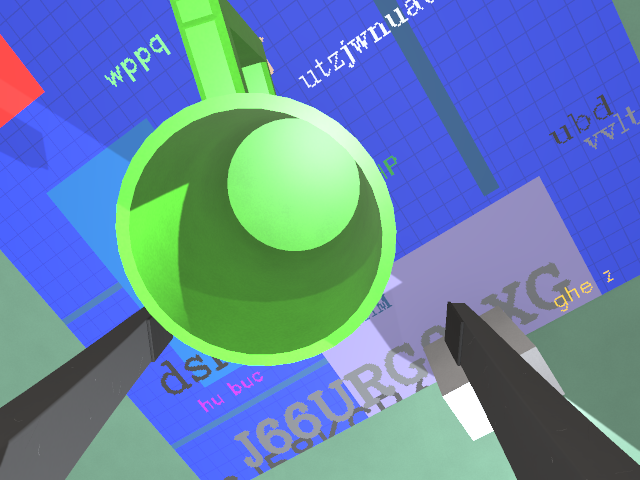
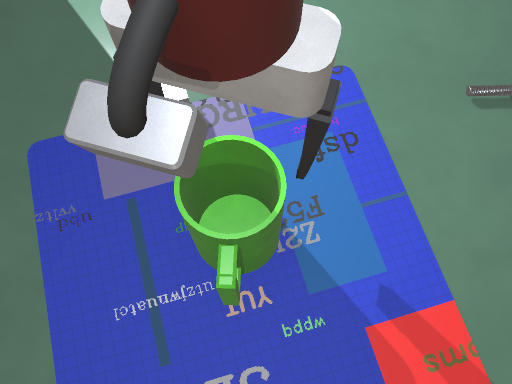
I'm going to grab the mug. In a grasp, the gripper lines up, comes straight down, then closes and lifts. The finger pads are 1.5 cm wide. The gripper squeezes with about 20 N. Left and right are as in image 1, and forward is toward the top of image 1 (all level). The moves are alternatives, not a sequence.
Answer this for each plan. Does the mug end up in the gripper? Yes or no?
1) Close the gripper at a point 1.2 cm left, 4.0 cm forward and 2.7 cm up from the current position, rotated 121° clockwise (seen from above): Yes
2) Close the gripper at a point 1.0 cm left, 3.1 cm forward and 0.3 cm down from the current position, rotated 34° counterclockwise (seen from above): Yes
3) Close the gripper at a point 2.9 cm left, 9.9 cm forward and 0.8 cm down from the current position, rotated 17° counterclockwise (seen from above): Yes
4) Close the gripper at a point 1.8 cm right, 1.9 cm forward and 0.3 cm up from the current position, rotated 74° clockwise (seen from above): No
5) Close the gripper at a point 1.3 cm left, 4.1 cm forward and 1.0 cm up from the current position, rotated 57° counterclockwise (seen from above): Yes
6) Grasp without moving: No
